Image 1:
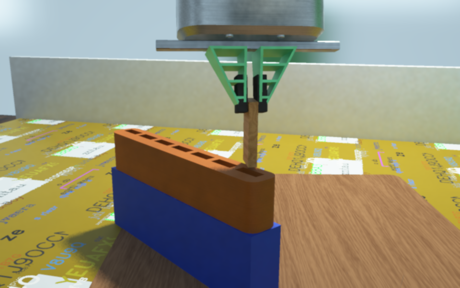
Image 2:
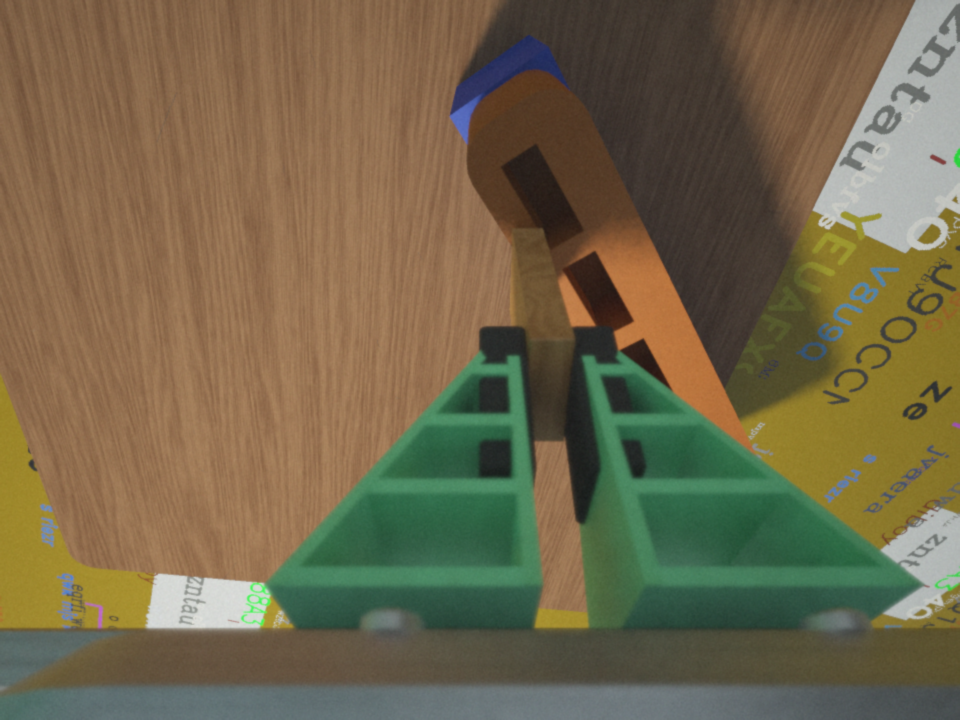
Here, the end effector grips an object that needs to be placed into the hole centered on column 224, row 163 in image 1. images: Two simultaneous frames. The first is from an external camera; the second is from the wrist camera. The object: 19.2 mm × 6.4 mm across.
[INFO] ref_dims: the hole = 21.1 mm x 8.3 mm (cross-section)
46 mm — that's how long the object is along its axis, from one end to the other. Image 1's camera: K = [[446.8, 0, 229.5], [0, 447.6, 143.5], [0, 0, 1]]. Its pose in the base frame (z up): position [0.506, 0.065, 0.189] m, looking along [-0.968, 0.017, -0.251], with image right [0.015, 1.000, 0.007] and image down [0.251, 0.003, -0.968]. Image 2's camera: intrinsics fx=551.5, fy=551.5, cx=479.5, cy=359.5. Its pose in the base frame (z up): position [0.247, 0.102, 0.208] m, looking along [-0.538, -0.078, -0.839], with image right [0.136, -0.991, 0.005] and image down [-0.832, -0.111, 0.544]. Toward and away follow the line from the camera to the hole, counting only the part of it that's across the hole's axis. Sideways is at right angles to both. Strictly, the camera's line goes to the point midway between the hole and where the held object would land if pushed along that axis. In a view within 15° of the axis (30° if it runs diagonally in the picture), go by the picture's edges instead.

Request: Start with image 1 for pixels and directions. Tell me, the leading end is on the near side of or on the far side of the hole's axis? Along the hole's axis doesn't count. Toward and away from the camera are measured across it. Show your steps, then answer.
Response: Image 1: leading end at [249, 163], hole at [224, 163]
Image 2: leading end at [525, 270], hole at [599, 296]
Let g be the gap along the axis, d the offset away from image 1's camera, and s the offset to the right in image 1
s ≈ 18.4 mm
In image 1 it looks 0.0 mm out along the axis: 0.96 g + 0.29 d - 0.01 s = 0.0
In image 2 it looks -12.5 mm across the axis (right is positive): -0.59 d - 0.81 s = -12.5
Solving: g = 1.4 mm, d = -4.1 mm
Answer: near side

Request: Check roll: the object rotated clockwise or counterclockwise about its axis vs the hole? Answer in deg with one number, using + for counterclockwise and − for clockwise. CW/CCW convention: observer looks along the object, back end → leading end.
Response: -33
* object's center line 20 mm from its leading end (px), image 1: [250, 136]
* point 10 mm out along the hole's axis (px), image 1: [224, 150]
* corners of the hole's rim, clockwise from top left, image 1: [210, 161], [219, 159], [238, 165], [229, 167]
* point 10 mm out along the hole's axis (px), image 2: [608, 316]
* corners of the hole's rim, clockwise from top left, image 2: [561, 269], [595, 250], [634, 321], [602, 337]
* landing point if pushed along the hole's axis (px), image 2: [524, 267]
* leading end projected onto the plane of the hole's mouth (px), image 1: [249, 165]
